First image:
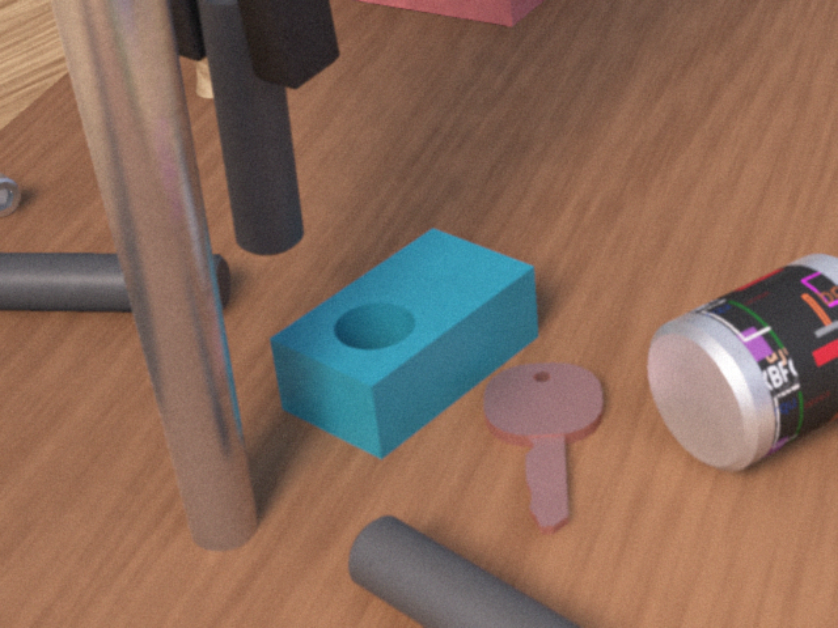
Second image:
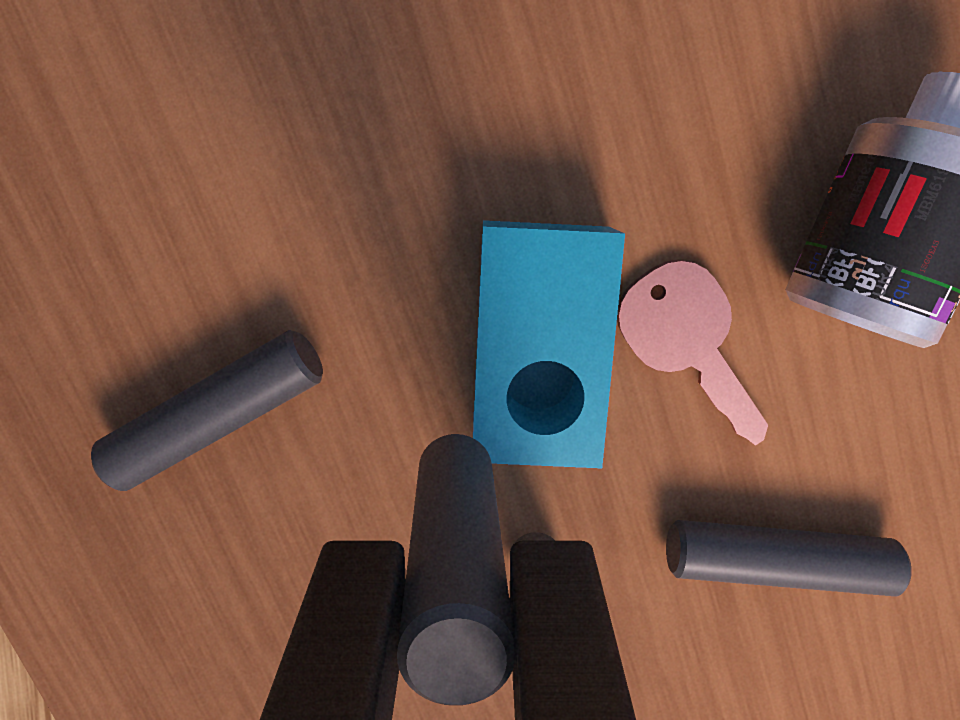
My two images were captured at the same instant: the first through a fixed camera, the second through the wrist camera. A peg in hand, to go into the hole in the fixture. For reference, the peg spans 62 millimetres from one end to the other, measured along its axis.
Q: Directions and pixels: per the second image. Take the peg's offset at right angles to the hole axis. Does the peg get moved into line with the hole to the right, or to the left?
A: right
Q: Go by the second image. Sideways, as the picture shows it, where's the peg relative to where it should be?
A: Too far left
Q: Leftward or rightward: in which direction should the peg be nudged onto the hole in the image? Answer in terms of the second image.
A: Rightward
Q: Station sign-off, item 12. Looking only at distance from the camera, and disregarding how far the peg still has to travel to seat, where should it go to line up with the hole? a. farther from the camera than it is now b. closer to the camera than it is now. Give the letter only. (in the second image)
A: b
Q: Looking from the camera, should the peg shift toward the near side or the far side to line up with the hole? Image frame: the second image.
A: Near side
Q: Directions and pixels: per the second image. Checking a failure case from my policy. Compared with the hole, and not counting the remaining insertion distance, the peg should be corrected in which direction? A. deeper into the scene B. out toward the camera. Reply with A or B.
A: B
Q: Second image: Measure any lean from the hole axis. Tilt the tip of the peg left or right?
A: Right
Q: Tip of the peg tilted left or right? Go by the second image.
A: Left
